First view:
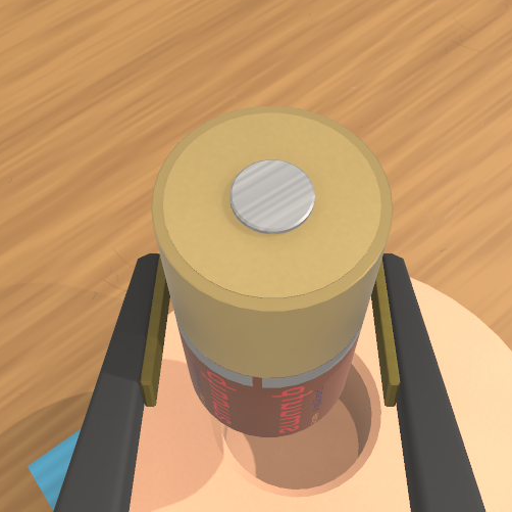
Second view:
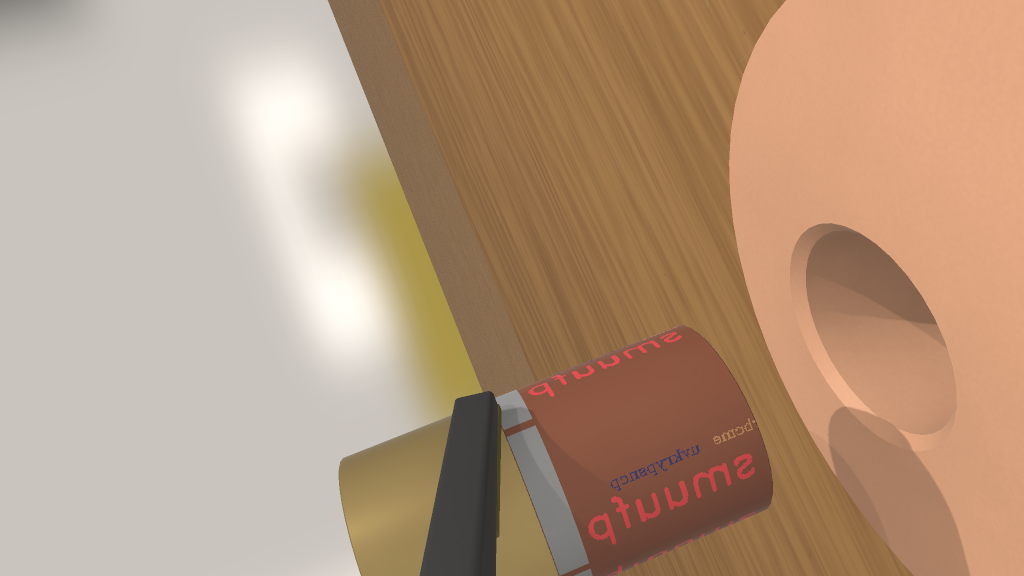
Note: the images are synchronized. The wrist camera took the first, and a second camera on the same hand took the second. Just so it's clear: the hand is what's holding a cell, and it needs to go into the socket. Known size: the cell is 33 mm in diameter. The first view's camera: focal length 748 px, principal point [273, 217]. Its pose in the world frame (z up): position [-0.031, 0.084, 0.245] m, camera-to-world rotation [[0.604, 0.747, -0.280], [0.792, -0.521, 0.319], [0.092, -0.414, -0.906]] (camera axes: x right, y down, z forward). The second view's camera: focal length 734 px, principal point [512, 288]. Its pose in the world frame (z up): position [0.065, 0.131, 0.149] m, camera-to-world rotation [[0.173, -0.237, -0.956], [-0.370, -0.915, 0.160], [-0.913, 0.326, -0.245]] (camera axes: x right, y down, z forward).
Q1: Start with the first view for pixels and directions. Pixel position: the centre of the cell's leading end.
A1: [268, 357]
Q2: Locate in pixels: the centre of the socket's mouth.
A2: [295, 407]
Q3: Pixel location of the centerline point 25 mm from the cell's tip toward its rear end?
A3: [269, 307]
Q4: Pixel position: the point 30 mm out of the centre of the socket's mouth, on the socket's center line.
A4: [300, 362]
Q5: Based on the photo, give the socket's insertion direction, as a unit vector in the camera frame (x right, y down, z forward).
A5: [-0.01, 0.51, 0.86]
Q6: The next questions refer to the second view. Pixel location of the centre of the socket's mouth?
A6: [861, 336]
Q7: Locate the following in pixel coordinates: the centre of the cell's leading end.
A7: [718, 415]
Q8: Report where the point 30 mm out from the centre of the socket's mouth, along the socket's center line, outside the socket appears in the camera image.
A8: [698, 404]
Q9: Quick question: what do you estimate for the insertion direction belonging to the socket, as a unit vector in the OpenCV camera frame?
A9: [0.93, -0.36, 0.11]
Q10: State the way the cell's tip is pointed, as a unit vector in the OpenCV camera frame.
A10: [0.93, -0.35, 0.11]
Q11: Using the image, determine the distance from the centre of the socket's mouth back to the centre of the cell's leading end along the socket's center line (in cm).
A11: 2.59 cm
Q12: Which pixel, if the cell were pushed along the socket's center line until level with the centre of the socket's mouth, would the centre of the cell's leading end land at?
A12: [852, 359]
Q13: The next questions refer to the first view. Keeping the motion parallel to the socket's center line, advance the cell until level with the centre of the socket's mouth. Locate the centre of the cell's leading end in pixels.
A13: [268, 396]
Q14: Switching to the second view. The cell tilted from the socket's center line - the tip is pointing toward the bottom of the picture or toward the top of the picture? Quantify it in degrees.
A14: 0 degrees
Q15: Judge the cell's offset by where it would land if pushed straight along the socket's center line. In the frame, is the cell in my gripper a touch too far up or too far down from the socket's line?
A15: down
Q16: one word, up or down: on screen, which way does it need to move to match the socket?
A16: up
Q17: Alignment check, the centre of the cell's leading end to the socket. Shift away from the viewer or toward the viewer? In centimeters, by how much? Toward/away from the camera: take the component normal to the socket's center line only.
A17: Toward, 0.63 cm
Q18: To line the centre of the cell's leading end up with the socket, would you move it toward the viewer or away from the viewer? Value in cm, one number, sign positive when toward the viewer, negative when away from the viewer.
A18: 0.63
